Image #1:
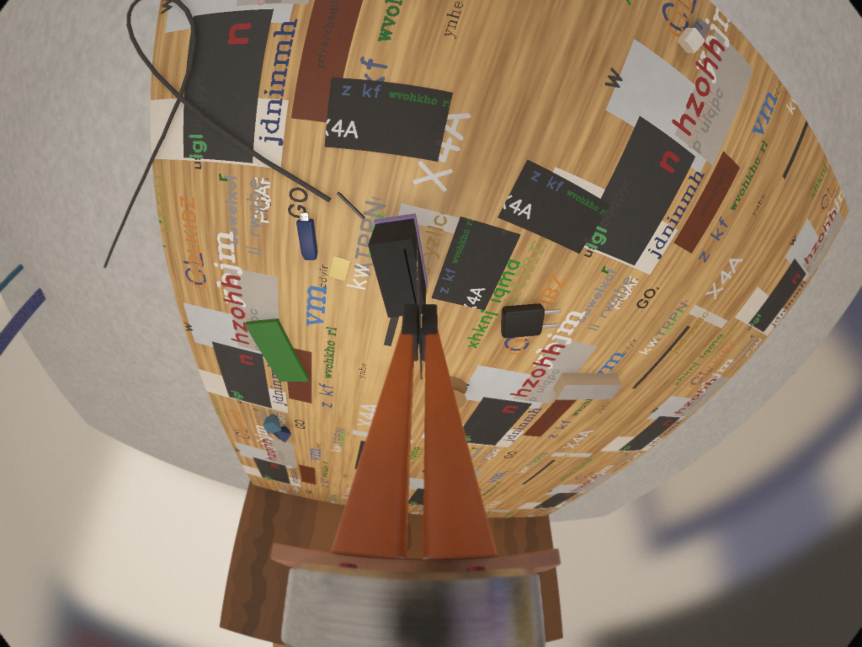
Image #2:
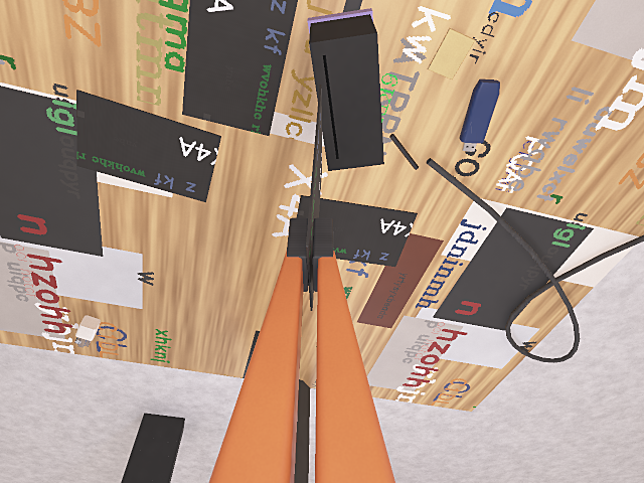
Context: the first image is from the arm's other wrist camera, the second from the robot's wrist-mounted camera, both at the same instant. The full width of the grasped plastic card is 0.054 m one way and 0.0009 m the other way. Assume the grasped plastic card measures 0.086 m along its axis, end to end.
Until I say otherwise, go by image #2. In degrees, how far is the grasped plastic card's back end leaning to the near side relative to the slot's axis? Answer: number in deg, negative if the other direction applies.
-17

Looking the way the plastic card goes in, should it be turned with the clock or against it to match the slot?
Against it

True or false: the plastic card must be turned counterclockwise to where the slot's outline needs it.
True

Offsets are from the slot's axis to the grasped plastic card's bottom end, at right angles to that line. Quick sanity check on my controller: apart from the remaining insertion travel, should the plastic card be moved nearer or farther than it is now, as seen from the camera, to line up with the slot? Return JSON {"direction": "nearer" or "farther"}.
{"direction": "nearer"}

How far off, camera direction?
6.3 mm too far from the camera.

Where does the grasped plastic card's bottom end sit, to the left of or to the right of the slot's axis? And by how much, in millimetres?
5.5 mm left

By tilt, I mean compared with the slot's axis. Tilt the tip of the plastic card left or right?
Left
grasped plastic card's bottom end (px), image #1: [417, 279]
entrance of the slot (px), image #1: [411, 280]
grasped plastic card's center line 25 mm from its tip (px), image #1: [418, 290]
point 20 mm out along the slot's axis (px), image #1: [409, 296]
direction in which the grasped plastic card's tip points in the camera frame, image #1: [-0.05, -0.41, 0.91]
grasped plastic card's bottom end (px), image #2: [321, 130]
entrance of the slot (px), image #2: [331, 111]
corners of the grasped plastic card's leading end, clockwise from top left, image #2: [319, 86], [321, 87], [322, 165], [320, 165]
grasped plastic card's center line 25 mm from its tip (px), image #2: [318, 167]
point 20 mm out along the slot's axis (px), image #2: [332, 128]
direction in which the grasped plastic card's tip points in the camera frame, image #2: [0.05, -0.84, 0.54]
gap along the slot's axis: 8.1 mm
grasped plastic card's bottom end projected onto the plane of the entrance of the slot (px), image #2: [321, 123]
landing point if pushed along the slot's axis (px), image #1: [418, 273]

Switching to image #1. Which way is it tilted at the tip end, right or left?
left

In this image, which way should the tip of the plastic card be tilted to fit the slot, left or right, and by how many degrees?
Right, 2 degrees
